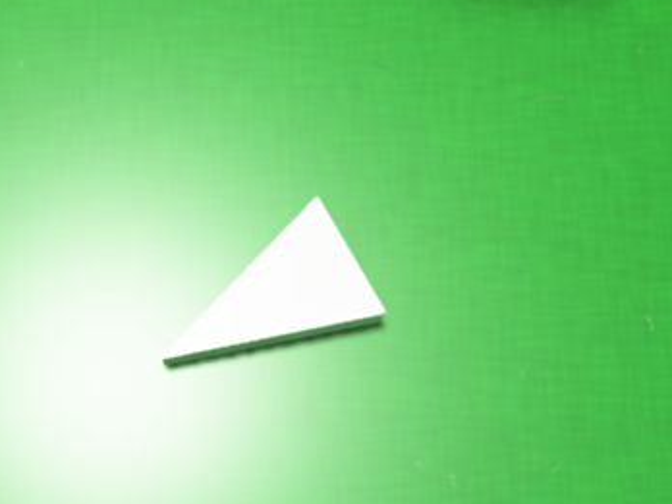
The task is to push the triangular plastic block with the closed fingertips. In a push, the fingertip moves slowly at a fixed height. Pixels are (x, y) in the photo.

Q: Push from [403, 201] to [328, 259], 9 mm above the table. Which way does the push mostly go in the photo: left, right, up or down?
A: left

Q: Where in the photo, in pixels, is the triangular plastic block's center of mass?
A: [287, 293]

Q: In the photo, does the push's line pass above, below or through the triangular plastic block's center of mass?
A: Through it

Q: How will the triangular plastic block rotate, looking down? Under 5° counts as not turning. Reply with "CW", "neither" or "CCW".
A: neither
